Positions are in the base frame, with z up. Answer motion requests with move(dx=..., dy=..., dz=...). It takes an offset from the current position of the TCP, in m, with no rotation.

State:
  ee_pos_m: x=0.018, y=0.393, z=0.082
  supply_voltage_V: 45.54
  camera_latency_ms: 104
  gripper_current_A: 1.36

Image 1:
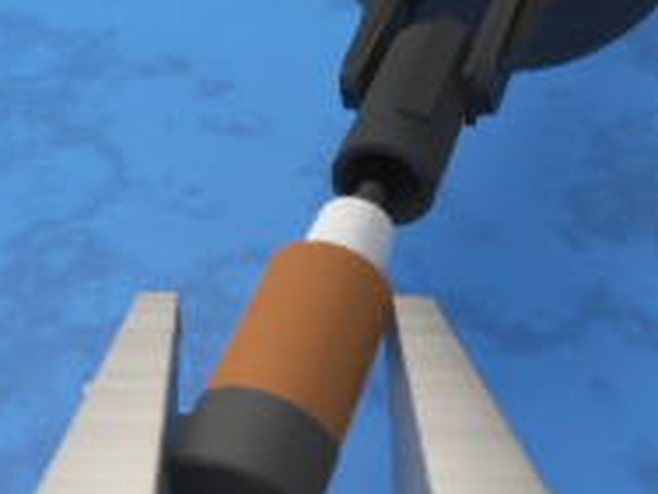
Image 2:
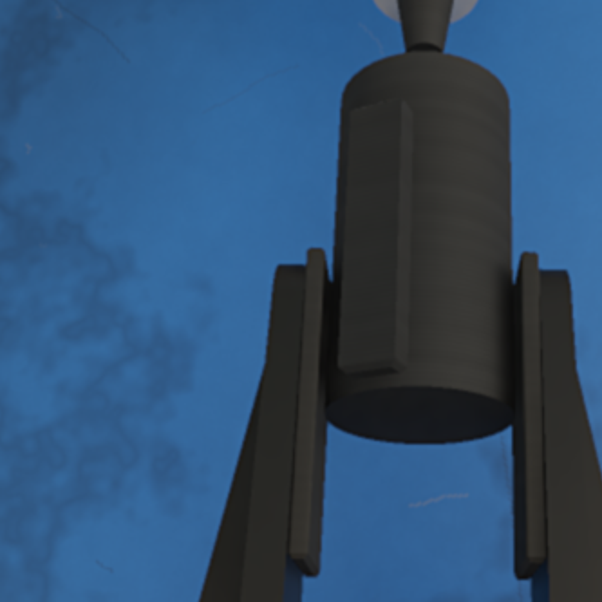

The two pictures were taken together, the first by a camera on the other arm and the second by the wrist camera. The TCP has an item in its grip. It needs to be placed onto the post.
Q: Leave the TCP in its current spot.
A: move(dx=0.000, dy=0.000, dz=0.000)

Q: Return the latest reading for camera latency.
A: 104 ms
